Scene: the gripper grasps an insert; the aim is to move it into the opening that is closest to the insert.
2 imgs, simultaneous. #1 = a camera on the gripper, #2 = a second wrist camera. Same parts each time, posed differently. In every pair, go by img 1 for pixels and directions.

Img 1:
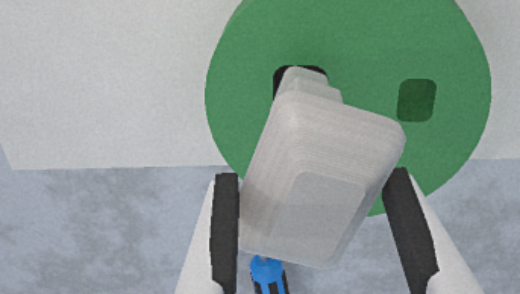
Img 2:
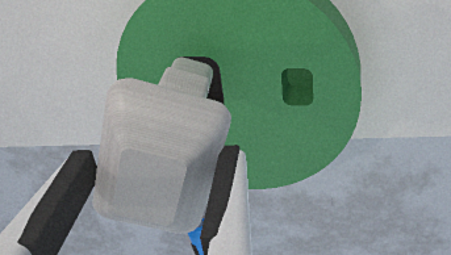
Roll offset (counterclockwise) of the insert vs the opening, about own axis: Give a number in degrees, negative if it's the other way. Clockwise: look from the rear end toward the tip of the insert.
-20

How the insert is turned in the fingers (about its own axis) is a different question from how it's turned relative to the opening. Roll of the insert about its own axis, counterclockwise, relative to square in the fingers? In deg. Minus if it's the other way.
-20

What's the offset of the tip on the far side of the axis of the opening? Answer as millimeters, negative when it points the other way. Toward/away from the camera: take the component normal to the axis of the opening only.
-6

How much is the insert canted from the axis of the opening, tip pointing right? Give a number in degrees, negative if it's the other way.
-6
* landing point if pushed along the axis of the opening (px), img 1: (299, 84)

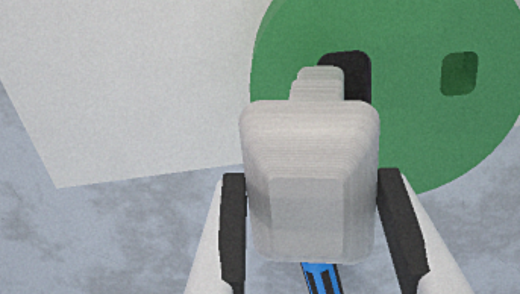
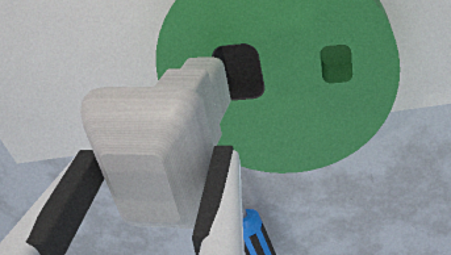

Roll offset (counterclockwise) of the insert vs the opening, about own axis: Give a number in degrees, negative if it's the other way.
-2

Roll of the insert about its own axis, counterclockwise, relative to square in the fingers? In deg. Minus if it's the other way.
+3

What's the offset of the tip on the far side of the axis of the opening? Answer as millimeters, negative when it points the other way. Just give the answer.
-6

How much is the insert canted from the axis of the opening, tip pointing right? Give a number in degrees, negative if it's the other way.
+6
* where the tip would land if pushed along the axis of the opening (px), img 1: (319, 75)

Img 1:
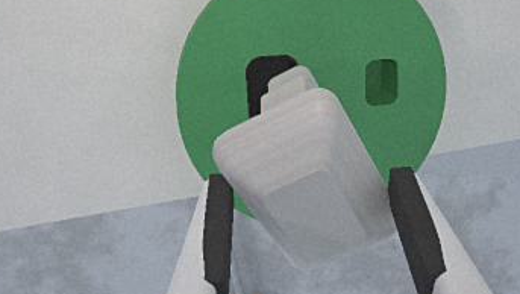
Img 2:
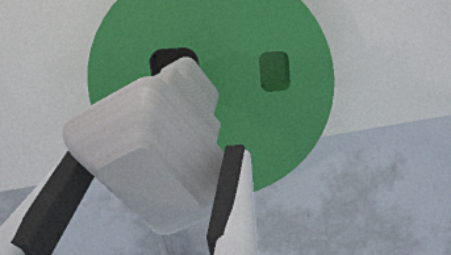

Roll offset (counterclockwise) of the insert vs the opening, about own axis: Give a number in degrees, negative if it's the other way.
+28

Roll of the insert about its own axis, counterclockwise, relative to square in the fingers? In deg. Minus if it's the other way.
+28

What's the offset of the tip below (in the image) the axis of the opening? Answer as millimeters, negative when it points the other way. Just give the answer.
-1

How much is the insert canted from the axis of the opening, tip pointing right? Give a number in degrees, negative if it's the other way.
+8
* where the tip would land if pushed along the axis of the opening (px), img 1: (291, 89)

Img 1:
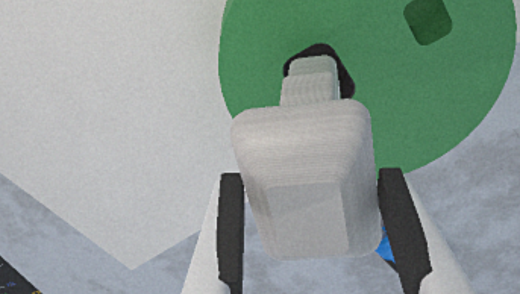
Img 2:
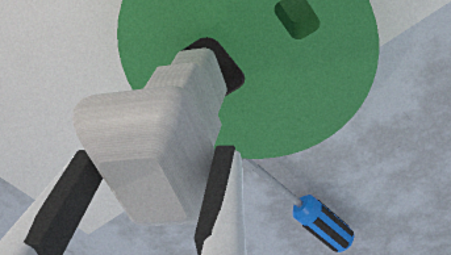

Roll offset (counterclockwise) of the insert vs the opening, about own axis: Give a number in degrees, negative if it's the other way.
-21

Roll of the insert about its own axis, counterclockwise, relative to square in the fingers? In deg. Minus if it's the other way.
+10

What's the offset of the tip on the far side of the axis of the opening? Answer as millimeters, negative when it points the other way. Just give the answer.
-3

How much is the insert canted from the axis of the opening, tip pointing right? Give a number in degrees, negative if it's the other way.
+8
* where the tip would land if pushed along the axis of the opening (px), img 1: (313, 73)

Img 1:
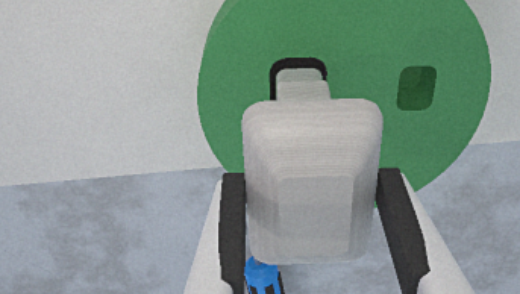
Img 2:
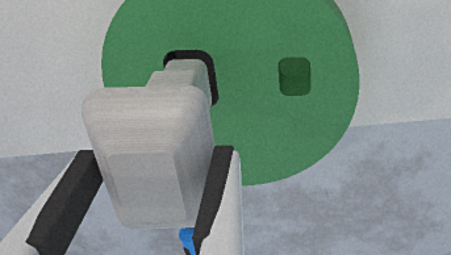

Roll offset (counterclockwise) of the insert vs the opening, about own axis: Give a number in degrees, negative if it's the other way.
0

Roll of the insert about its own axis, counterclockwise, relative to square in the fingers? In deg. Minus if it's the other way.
0

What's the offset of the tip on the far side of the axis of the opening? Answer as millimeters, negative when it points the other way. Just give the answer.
0

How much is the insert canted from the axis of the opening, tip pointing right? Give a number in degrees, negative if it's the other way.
0
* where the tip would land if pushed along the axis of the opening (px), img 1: (298, 92)

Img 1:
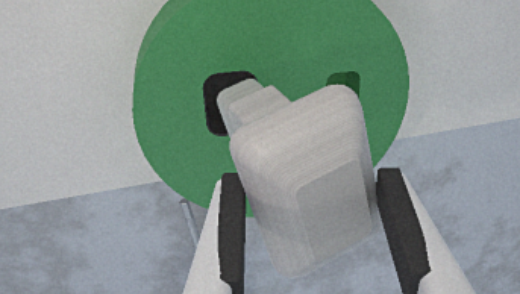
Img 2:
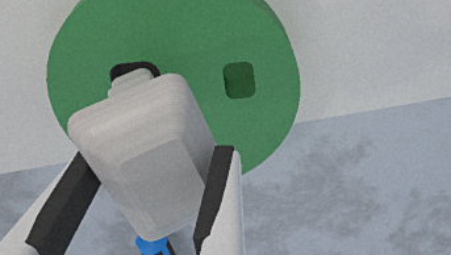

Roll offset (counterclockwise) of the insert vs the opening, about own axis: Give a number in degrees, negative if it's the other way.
+13

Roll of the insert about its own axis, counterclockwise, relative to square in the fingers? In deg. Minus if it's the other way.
+14

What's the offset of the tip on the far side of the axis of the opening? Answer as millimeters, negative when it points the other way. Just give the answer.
-4

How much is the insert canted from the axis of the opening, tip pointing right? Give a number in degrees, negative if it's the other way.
-15
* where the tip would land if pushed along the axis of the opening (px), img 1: (239, 94)
